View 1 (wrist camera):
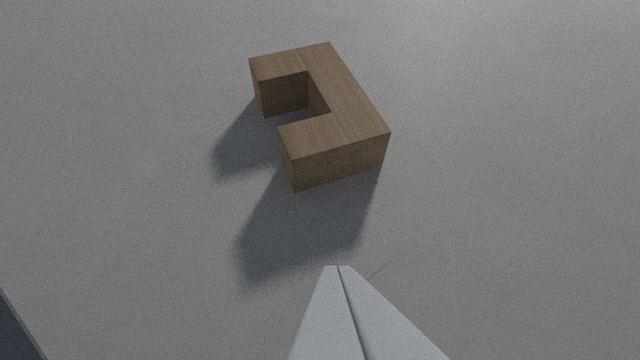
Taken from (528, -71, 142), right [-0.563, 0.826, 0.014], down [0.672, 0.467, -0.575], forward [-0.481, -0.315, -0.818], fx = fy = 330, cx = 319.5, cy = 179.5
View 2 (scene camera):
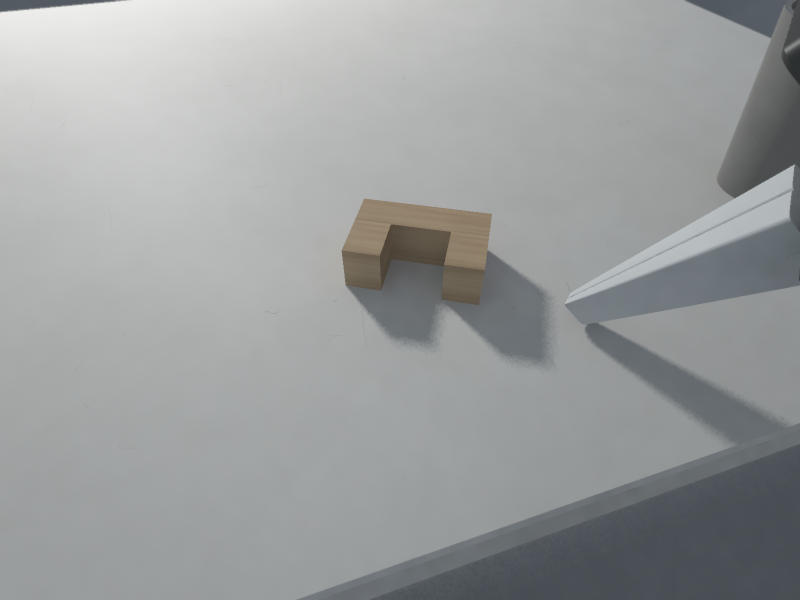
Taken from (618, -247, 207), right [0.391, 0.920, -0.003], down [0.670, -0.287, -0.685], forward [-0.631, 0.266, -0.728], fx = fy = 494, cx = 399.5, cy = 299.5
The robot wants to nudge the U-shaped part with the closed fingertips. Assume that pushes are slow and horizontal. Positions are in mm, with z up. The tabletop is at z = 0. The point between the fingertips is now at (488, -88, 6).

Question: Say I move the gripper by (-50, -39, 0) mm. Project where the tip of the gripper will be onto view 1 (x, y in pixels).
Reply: (324, 162)

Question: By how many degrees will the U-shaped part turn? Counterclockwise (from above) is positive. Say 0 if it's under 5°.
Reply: 0

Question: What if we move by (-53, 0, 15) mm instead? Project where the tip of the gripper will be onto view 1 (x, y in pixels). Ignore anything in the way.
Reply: (401, 176)

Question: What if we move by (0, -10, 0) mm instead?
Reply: (317, 270)

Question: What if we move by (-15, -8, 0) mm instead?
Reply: (339, 245)

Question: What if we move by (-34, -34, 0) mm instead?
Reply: (316, 188)

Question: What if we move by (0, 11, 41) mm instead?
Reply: (376, 260)
